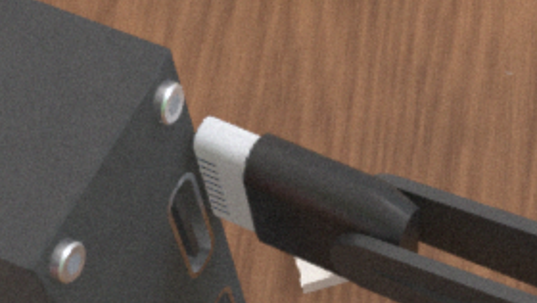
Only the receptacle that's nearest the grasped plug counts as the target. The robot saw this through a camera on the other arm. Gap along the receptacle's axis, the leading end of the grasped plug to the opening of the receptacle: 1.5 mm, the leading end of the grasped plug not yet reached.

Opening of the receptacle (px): [192, 228]
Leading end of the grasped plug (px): [212, 168]
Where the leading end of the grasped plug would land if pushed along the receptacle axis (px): [205, 165]
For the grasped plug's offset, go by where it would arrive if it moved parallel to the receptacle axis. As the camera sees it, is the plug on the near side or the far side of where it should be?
the near side
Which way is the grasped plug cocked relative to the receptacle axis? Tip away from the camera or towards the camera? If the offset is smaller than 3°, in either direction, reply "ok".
ok
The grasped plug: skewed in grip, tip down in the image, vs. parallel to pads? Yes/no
No
